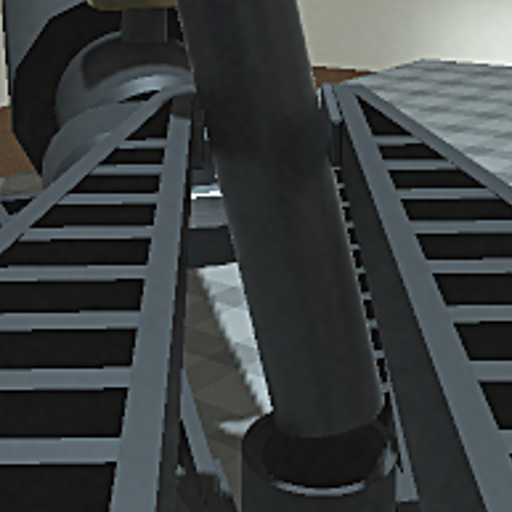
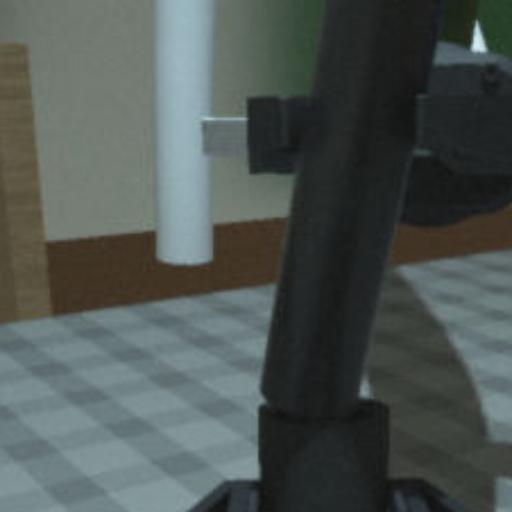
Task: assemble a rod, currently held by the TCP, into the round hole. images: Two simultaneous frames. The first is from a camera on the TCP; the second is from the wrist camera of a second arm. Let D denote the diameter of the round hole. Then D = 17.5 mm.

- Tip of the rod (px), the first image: (331, 418)
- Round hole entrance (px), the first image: (319, 446)
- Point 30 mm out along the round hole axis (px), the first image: (321, 265)
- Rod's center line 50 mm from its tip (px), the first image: (260, 105)
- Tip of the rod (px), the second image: (306, 403)
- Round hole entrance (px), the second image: (323, 408)
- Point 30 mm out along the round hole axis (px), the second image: (324, 234)
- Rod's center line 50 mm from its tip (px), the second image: (365, 100)
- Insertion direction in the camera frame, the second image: [0.00, 0.95, 0.32]
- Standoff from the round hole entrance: 2.0 mm
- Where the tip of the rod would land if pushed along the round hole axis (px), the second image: (307, 414)
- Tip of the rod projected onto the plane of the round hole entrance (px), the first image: (331, 429)

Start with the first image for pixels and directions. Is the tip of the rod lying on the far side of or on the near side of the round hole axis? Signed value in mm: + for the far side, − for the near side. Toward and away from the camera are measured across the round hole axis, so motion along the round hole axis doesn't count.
4.4

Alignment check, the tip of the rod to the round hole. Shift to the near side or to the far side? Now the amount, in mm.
Near side, 4.4 mm

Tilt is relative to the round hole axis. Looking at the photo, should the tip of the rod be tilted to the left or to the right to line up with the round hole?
To the left.

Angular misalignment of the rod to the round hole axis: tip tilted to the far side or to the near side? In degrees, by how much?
Near side, 7.5 degrees

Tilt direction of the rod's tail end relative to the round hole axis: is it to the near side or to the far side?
Far side

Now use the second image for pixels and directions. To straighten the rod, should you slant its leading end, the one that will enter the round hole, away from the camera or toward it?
toward

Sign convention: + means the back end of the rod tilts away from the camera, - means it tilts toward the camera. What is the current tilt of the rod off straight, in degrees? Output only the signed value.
-10.7
